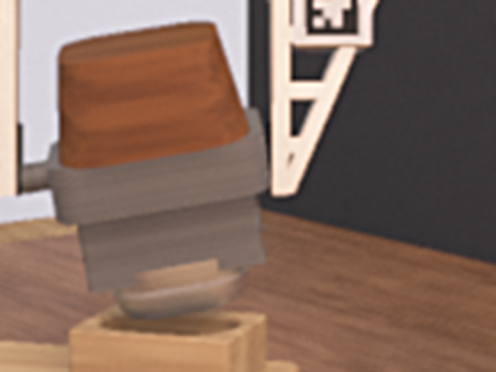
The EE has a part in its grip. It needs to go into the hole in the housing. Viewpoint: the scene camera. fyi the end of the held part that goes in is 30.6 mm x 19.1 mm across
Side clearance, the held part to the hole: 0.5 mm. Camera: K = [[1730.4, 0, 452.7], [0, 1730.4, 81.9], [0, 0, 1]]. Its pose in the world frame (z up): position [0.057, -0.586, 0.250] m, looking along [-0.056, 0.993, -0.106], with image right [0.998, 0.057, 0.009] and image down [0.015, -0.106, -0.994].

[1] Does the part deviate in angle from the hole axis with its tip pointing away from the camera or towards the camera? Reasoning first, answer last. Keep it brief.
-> If it were straight, the part would be seen about 77° from end-on
It's seen about 71° from end-on
Its top leans 77 - 71 = 6° towards the camera, so its tip points away from the camera
Answer: away

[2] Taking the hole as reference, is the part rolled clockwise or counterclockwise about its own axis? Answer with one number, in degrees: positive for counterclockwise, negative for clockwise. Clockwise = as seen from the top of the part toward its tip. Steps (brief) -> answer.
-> Across its tip, its midline runs from (125, 312) to (240, 291)
Matched to the hole, that would run from (130, 304) to (237, 299)
So it's rolled about 23° counterclockwise
Answer: 23

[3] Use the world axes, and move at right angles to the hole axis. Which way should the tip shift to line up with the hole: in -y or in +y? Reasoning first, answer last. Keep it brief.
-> Move right ≈ -3.2 mm, along [0.98, 0.22, 0.00]
Move away from the camera ≈ -3.6 mm, along [-0.22, 0.98, 0.00]
y: -3.2 × 0.22 + -3.6 × 0.98 = -4.2 mm
Answer: -y

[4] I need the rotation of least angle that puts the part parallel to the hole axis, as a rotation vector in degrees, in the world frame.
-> [-8, 7, 0]

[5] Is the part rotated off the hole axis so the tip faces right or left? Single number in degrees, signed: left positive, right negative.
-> -9

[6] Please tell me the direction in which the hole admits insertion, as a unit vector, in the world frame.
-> [0.00, 0.00, -1.00]

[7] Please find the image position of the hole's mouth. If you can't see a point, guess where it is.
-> (169, 322)

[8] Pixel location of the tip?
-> (183, 302)

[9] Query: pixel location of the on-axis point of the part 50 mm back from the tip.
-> (146, 90)

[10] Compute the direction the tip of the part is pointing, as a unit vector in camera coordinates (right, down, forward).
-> [0.13, 0.96, 0.23]

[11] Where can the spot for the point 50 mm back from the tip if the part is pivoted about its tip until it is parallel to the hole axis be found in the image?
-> (181, 83)

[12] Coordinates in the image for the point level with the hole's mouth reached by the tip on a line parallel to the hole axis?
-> (183, 317)
